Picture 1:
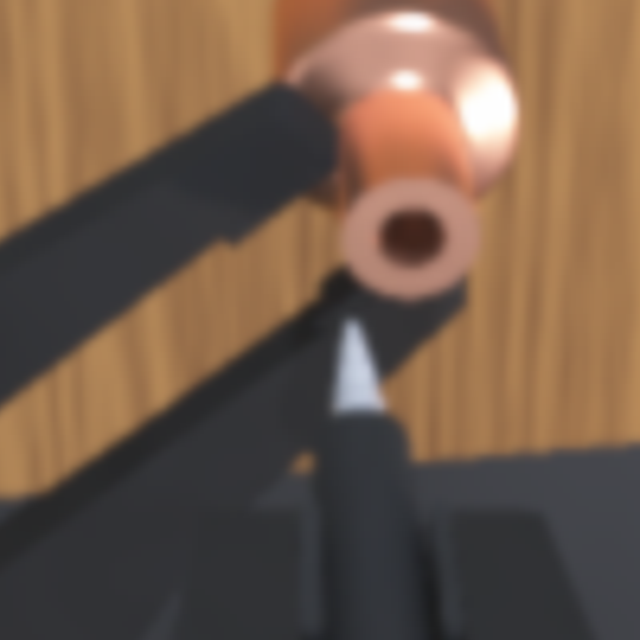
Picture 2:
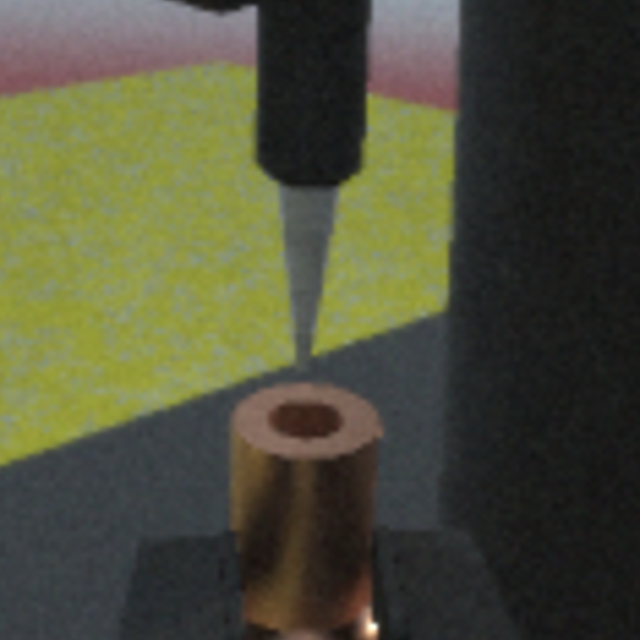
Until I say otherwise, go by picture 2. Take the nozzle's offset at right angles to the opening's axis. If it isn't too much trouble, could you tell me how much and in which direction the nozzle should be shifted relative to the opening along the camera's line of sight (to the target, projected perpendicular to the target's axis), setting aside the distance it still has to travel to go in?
7.1 mm away from the camera

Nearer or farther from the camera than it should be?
nearer
